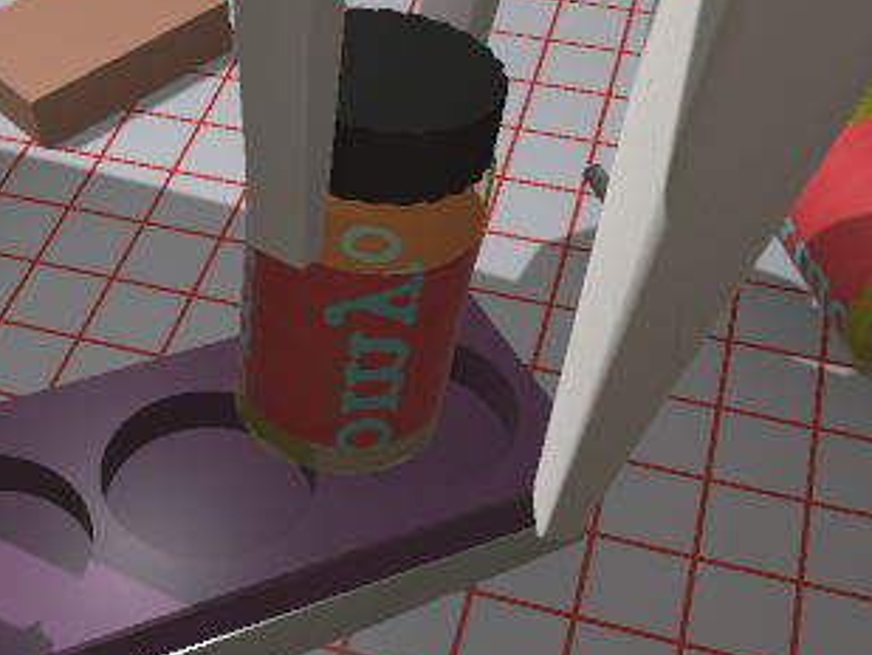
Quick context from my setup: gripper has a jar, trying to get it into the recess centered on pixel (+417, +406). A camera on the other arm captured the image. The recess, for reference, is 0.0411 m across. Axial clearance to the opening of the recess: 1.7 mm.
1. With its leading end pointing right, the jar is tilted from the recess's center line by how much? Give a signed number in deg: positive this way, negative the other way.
-1

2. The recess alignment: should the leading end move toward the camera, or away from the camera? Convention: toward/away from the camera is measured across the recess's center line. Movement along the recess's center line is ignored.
away

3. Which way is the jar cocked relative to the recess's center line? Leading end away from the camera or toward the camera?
toward
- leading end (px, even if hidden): (336, 407)
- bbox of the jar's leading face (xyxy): [245, 347, 425, 473]
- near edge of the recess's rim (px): (407, 485)
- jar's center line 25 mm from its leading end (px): (351, 306)
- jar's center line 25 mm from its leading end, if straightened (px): (346, 313)
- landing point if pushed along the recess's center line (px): (335, 413)
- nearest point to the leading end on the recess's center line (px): (419, 400)
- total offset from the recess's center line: 16.7 mm
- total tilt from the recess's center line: 5°
